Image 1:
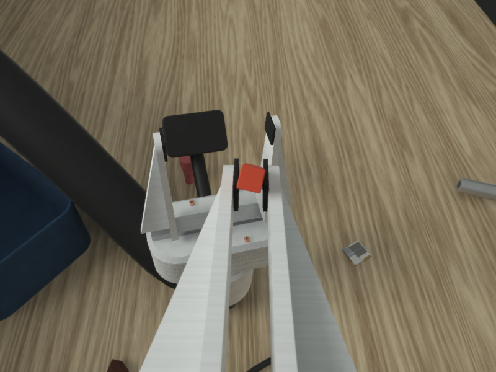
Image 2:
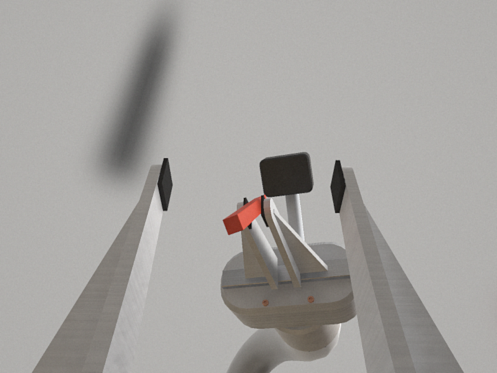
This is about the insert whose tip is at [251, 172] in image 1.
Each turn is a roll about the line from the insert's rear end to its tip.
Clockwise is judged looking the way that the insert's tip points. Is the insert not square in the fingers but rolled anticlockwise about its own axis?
no
